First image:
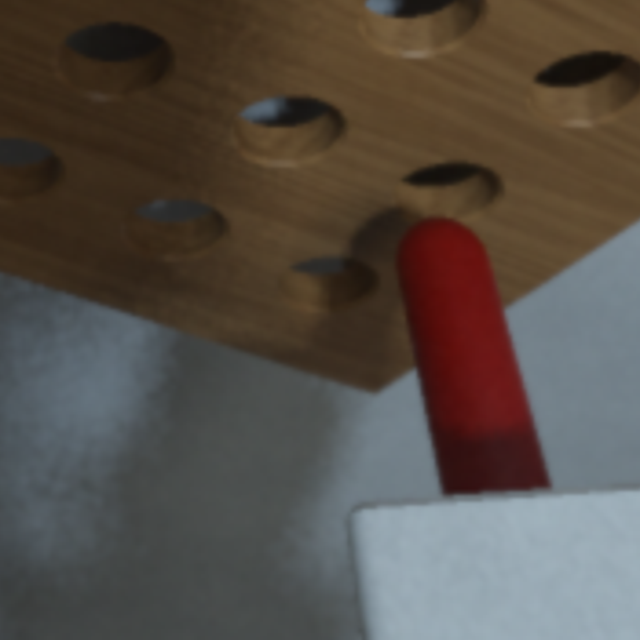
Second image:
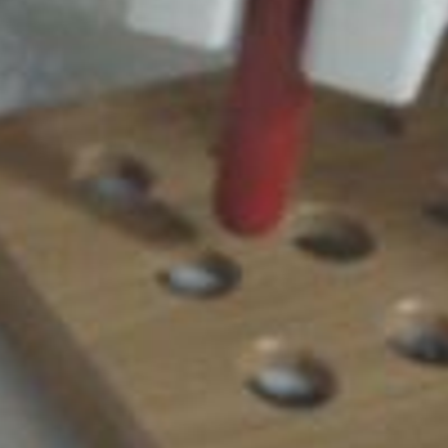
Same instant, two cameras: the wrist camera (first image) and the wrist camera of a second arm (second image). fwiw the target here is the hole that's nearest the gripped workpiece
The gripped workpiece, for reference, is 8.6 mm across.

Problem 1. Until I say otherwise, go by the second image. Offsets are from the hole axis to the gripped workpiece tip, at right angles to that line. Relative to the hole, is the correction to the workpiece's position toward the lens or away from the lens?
Toward the lens

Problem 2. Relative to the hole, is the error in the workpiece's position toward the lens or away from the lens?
Away from the lens

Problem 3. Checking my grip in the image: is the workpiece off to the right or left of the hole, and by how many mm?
Right, 4.8 mm

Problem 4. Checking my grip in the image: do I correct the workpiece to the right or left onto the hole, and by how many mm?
Left, 4.8 mm

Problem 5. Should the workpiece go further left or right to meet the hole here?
left
